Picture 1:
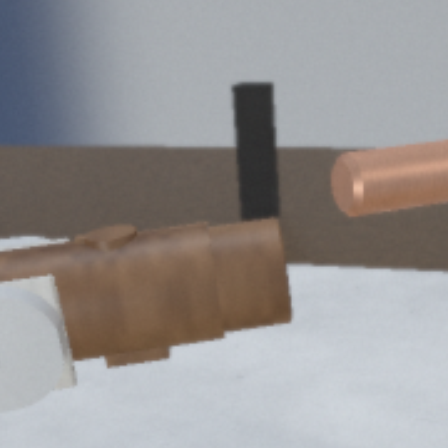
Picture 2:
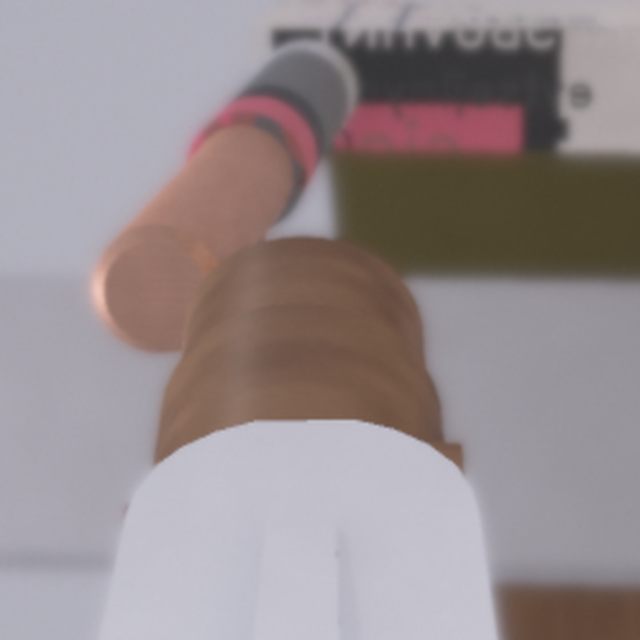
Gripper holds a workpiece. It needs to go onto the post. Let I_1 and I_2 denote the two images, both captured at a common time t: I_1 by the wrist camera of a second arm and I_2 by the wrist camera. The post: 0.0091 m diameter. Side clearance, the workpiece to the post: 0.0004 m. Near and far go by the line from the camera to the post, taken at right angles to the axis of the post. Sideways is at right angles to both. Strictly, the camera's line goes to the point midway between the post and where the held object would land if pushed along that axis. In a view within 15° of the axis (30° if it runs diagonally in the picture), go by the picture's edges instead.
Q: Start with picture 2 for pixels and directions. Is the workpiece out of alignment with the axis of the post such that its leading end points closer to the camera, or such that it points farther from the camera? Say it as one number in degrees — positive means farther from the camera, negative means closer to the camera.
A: -13
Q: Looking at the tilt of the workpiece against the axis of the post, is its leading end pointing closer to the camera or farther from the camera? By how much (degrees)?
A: 13 degrees closer
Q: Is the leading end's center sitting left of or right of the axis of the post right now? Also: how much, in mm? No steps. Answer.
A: 9.8 mm right
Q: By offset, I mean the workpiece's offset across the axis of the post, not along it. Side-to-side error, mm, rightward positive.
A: 9.8 mm
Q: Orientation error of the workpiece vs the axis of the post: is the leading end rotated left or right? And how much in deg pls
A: 12 degrees left
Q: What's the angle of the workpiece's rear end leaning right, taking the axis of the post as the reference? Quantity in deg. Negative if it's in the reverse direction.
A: 12
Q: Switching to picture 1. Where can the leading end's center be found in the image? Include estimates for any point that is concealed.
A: (283,270)
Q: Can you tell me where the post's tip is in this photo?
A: (342,185)
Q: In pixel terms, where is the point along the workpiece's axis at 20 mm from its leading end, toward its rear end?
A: (144,290)
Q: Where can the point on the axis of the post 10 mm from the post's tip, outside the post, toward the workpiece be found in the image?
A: (277,195)
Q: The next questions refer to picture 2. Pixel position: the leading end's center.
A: (305,338)
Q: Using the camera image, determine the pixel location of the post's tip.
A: (155,293)
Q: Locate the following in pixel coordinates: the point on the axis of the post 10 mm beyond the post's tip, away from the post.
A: (128,329)
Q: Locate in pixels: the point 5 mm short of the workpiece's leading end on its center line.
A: (303,381)
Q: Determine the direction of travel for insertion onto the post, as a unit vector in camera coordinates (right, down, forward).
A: [0.07, -0.32, 0.95]
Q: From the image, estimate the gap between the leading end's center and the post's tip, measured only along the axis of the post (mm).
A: 9.5
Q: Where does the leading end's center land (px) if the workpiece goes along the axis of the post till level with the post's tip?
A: (318,303)
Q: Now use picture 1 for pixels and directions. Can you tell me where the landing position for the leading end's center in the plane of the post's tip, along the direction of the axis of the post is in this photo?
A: (343,259)
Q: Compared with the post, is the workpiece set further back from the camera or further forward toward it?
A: Further back
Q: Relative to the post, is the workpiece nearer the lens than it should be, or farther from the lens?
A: Farther
